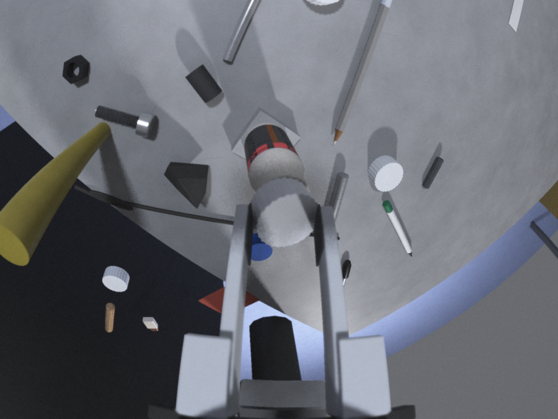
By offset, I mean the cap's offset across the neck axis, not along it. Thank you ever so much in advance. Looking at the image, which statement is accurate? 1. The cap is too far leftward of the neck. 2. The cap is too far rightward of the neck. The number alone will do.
1
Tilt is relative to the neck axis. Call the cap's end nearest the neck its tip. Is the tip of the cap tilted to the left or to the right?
The tip is tilted to the left.
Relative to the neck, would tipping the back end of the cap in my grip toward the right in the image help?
No
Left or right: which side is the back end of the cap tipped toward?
Right
